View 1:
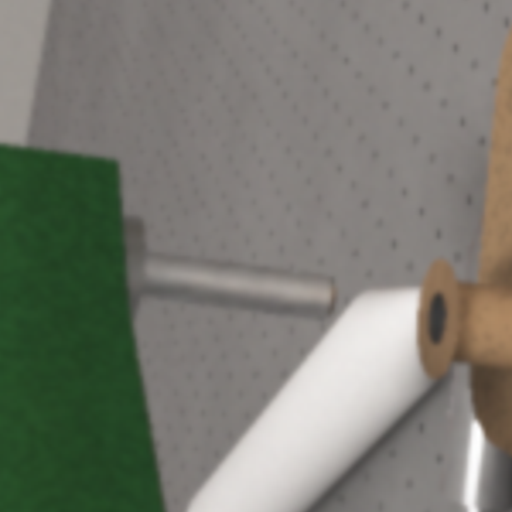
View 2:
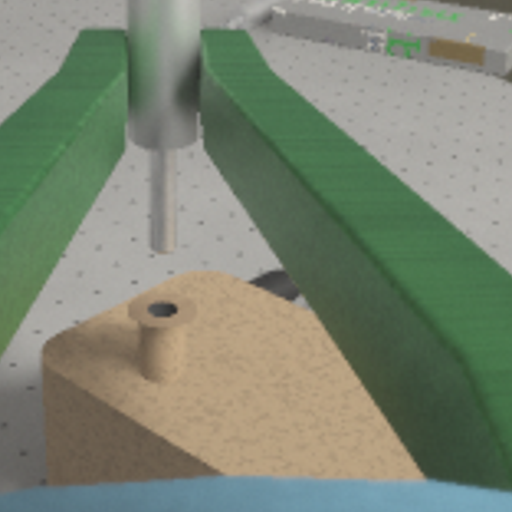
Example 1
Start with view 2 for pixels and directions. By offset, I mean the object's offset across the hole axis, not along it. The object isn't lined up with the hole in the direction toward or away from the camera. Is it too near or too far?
Too far
